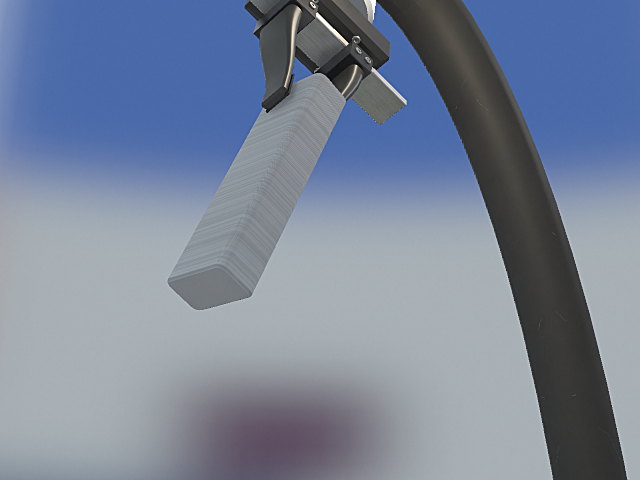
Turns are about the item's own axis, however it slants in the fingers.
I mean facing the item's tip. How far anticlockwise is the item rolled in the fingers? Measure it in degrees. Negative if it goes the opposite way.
-7
